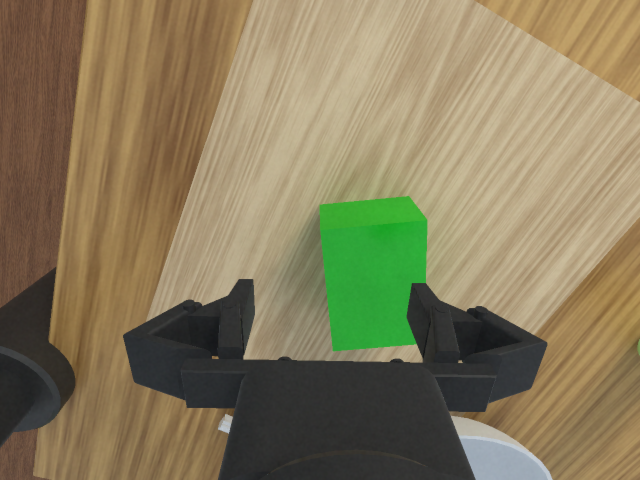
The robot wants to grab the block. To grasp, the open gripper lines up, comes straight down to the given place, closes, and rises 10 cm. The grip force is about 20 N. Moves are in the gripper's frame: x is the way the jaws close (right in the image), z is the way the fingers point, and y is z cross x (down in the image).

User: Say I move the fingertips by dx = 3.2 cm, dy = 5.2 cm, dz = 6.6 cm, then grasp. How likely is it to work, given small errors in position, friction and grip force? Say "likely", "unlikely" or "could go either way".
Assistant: likely

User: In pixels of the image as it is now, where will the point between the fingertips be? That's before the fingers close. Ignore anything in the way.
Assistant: (371, 309)

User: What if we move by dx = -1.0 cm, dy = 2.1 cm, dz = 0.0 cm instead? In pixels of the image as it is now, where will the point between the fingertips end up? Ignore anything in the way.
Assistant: (308, 335)

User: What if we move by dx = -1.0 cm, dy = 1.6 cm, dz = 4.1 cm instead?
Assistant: (309, 282)
